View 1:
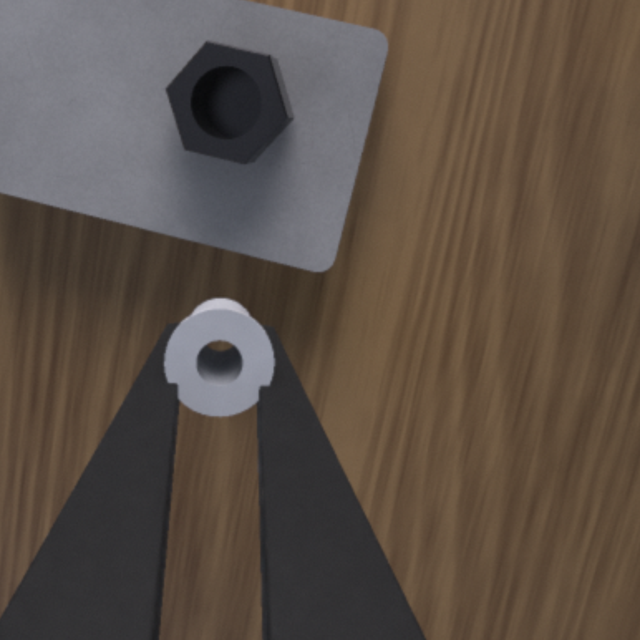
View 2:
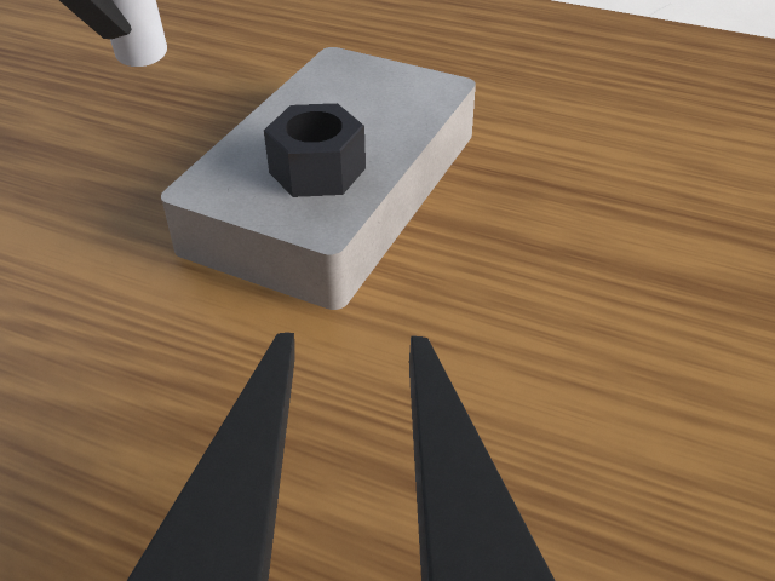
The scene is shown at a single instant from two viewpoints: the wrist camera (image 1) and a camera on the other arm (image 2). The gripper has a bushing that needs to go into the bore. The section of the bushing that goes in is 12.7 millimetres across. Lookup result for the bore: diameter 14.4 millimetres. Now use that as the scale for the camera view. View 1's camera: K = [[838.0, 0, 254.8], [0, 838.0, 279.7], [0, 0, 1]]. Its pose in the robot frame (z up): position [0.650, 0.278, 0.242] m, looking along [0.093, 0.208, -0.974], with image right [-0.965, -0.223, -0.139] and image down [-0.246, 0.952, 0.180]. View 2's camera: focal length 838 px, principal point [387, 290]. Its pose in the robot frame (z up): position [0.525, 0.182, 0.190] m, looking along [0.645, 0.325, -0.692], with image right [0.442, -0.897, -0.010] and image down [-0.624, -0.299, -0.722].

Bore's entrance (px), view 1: [225, 102]
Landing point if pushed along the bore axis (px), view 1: [235, 311]
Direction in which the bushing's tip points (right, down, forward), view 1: [-0.04, -0.12, 0.99]
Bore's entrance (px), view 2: [314, 126]
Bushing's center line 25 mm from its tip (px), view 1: [219, 360]
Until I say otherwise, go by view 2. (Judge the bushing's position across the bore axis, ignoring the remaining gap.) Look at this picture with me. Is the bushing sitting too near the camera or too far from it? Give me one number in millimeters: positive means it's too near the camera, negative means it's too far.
-16.9 mm
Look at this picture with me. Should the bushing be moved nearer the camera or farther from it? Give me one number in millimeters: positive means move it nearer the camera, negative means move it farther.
+16.9 mm
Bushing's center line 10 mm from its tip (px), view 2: [131, 15]
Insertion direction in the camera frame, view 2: [0.01, 0.72, 0.69]
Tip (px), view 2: [141, 49]
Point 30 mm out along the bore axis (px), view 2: [304, 14]
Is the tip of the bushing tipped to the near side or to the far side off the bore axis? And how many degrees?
Far side, 11°
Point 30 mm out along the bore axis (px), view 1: [194, 98]
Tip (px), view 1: [220, 331]
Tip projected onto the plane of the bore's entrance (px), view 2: [155, 110]
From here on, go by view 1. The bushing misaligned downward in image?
Yes
